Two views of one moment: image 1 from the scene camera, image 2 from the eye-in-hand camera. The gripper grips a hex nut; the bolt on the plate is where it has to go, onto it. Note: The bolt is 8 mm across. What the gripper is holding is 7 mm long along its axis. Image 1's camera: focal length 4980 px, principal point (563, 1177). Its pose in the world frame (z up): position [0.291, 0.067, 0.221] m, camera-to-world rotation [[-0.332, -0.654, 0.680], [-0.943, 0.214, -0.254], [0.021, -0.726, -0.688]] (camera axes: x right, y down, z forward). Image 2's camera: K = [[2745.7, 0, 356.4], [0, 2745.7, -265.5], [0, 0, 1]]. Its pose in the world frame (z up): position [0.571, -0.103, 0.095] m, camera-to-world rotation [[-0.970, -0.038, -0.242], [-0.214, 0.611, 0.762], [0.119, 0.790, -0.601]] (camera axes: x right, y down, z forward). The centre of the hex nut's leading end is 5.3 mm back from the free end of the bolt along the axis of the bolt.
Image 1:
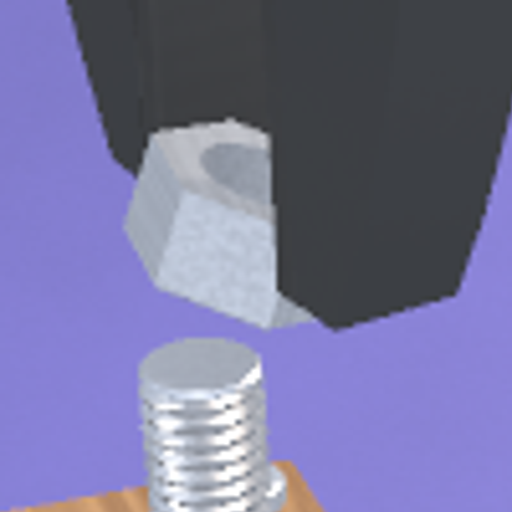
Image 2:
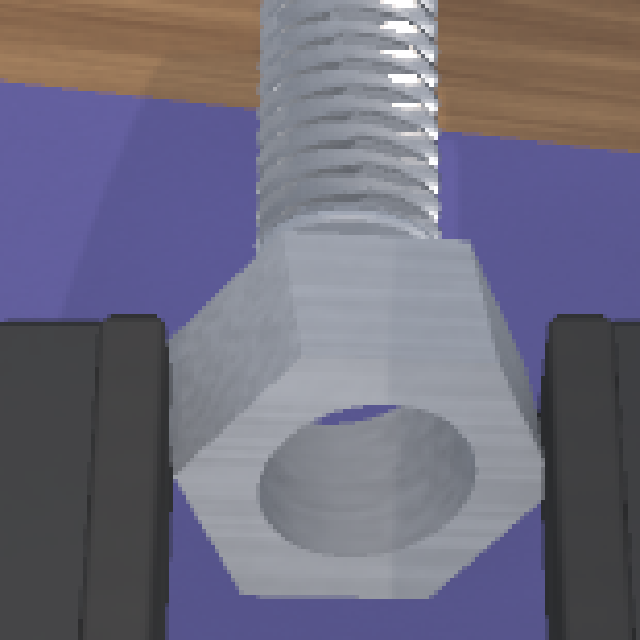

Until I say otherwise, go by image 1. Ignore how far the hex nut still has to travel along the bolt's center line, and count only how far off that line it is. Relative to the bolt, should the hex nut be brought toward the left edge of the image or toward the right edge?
It should be brought toward the left edge.
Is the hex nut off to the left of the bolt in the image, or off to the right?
It's off to the right.
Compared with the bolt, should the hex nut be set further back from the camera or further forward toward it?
Further forward
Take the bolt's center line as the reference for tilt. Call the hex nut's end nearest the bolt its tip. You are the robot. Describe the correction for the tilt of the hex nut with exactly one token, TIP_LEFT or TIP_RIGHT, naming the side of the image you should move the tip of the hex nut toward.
TIP_RIGHT
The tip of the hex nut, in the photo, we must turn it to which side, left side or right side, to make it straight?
right
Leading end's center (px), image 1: (233, 274)
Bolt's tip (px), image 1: (200, 364)
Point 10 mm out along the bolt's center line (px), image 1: (190, 217)
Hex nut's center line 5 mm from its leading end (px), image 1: (256, 202)
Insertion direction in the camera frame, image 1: [0.02, 0.80, 0.60]
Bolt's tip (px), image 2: (348, 263)
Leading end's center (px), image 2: (343, 350)
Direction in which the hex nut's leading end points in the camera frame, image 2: [-0.14, -0.54, 0.83]
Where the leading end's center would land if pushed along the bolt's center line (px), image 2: (344, 230)
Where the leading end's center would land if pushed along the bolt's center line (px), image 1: (238, 351)
